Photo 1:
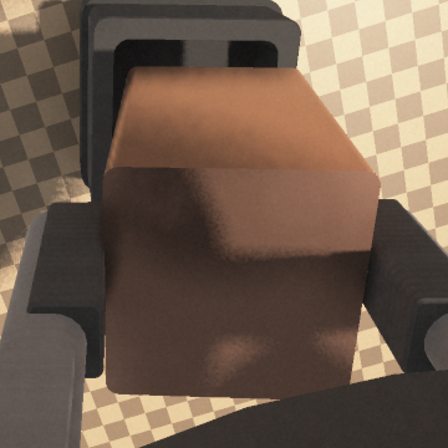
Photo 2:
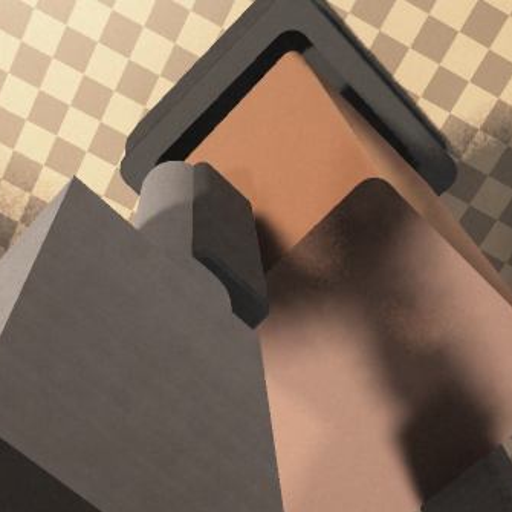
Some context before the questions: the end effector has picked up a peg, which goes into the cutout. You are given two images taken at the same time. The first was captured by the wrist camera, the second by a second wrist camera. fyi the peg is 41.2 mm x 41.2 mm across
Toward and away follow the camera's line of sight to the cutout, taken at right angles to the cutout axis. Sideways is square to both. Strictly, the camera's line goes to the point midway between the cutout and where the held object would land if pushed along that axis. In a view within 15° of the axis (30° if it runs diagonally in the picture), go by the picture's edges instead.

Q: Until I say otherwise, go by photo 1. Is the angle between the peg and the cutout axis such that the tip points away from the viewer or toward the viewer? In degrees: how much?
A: away, 5°
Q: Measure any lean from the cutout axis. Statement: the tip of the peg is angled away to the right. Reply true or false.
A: true
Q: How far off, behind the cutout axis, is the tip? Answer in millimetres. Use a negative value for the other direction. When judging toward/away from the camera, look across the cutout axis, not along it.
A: 0.0
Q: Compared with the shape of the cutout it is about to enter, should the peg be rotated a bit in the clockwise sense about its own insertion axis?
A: Yes
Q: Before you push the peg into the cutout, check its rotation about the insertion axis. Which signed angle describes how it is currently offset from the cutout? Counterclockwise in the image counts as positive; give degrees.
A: +2°
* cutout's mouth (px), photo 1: [192, 122]
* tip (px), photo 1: [210, 151]
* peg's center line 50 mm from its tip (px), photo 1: [223, 232]
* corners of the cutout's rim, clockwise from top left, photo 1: [114, 38], [280, 40], [262, 196], [110, 197]
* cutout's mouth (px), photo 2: [287, 171]
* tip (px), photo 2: [290, 198]
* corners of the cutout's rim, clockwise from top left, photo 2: [292, 20], [429, 173], [282, 305], [146, 170]
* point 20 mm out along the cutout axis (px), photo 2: [289, 191]
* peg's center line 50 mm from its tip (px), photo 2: [331, 309]
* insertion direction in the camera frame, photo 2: [0.05, -0.40, 0.92]
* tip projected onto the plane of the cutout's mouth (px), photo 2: [287, 171]
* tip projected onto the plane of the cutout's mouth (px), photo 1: [192, 122]
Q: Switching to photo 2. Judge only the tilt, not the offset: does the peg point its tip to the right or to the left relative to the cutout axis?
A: left
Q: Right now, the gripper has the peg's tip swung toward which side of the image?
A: Left
